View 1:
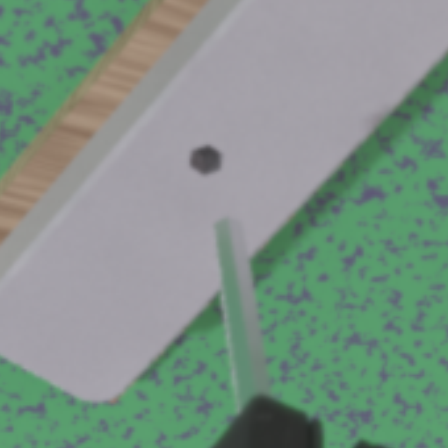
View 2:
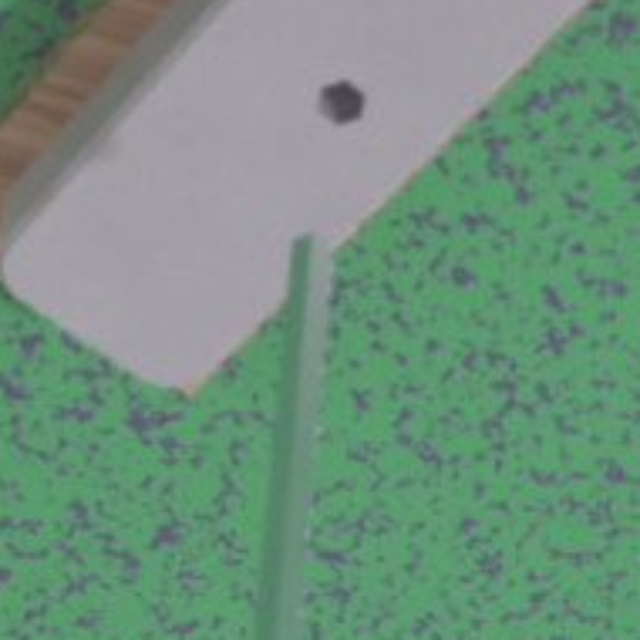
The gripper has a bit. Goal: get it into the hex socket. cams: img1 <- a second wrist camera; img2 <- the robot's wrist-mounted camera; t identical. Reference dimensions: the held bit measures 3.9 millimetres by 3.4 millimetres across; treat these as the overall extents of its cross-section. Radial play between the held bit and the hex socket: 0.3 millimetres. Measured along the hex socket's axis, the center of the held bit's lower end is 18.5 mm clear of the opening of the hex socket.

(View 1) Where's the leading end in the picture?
[228, 230]
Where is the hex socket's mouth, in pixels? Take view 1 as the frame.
[206, 160]
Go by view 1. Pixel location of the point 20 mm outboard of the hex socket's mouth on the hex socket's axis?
[209, 254]
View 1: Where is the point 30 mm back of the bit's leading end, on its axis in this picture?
[248, 360]
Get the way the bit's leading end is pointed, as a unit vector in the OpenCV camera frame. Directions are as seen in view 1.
[-0.15, -0.55, 0.82]
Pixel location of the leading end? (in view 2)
[312, 248]
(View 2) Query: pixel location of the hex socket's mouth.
[341, 103]
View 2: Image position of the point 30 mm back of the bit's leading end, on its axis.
[287, 527]
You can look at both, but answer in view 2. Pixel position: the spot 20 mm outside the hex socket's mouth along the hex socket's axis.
[339, 235]
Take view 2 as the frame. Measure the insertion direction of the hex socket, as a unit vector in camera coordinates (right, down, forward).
[-0.02, -0.74, 0.67]
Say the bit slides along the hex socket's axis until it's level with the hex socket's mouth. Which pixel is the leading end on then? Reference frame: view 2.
[315, 125]
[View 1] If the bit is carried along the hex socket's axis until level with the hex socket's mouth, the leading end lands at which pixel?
[223, 143]
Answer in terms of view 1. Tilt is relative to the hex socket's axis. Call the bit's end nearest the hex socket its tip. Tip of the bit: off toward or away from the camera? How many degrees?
Away, 9°
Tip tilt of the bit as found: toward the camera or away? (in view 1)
As found, the tip is tilted 9° away from the camera.
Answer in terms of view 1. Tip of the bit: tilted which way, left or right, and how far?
3° to the left
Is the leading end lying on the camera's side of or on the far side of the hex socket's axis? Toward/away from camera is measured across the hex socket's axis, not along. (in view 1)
camera's side
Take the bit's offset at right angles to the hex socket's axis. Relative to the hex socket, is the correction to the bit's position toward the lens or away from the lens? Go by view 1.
Away from the lens
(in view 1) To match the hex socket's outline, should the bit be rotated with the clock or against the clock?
with
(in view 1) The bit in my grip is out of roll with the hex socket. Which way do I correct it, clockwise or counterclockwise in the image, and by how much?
Clockwise, by 8°.
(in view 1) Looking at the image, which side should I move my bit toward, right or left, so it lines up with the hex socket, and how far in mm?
Left, 2.2 mm
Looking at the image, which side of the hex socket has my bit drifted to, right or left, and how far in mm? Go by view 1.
Right, 2.2 mm
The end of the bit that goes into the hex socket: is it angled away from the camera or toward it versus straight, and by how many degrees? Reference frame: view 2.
Toward the camera, 9°
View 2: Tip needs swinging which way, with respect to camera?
Away from the camera.
